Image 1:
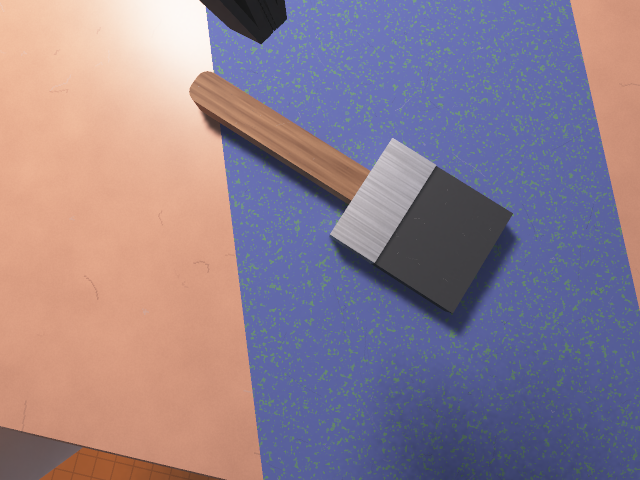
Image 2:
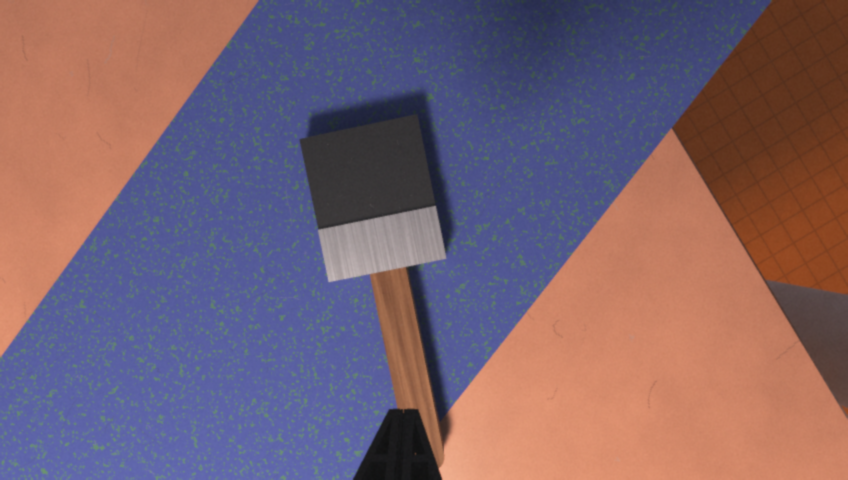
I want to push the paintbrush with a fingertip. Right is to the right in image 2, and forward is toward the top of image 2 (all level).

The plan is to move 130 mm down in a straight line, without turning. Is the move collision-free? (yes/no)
no
